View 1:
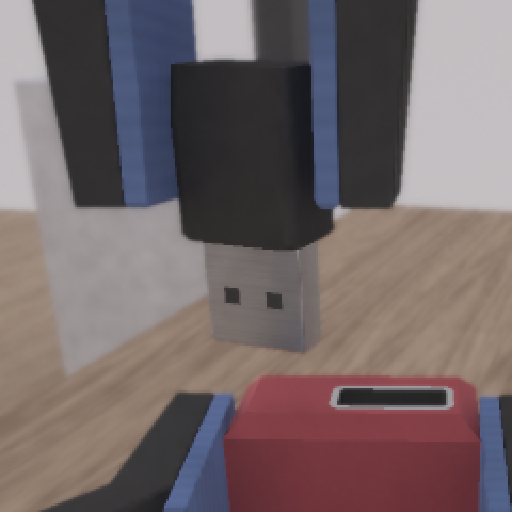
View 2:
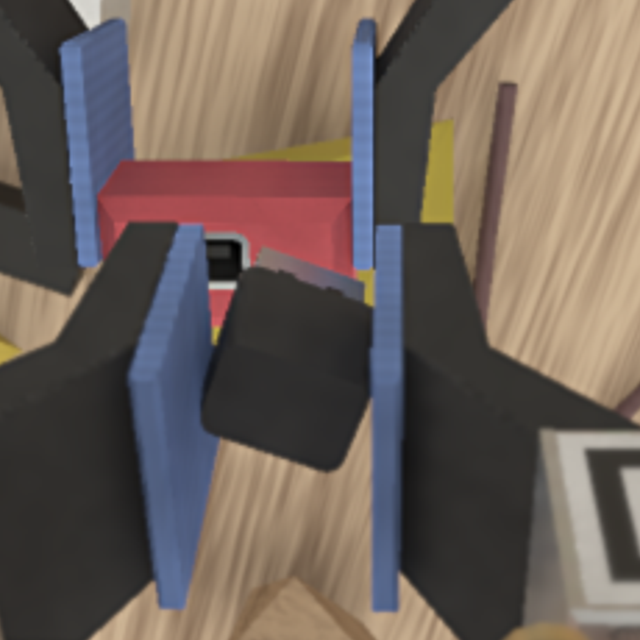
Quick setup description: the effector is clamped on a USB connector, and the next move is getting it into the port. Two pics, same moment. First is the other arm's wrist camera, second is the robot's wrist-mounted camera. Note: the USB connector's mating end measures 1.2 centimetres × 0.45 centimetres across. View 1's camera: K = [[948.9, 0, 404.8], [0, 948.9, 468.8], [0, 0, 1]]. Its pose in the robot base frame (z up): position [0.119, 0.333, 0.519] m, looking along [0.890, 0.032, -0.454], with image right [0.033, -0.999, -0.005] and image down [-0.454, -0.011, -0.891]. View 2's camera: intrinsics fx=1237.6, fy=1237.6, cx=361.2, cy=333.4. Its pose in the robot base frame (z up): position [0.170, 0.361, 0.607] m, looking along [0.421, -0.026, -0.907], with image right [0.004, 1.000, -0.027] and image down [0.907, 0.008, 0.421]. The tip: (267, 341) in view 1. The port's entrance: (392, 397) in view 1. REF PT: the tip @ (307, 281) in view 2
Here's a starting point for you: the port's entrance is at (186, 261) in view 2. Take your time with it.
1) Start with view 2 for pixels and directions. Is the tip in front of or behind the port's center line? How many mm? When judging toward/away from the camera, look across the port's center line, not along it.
in front, 4.9 mm
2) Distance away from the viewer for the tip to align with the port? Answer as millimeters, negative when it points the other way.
4.9
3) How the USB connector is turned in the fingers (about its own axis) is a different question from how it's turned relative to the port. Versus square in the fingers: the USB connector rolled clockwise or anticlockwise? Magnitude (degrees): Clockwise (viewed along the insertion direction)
clockwise, 21°
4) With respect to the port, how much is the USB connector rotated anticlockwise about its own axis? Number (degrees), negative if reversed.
-21
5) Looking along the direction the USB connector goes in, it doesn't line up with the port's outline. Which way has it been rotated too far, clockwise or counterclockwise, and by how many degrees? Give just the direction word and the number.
clockwise 21
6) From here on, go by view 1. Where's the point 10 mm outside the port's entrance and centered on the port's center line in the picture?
(391, 315)
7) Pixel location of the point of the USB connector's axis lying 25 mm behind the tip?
(250, 108)
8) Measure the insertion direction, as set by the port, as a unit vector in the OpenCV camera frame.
[0.00, 0.89, 0.45]
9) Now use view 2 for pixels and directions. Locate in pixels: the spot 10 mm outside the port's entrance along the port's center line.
(172, 295)
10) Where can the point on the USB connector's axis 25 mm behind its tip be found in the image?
(288, 387)
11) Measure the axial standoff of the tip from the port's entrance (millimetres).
7.0 mm
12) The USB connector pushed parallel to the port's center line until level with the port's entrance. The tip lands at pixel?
(311, 257)
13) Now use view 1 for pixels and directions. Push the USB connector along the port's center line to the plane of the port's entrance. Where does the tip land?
(271, 398)
